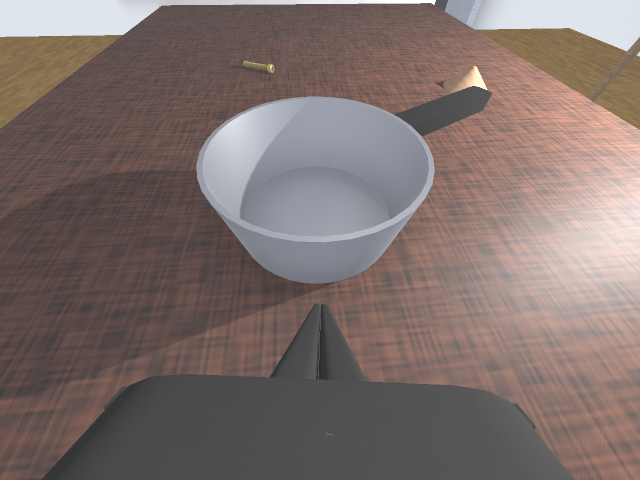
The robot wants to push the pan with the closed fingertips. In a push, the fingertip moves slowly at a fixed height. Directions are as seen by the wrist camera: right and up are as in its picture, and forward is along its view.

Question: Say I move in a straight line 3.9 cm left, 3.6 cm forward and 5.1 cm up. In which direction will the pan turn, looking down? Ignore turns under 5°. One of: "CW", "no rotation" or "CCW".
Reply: CW
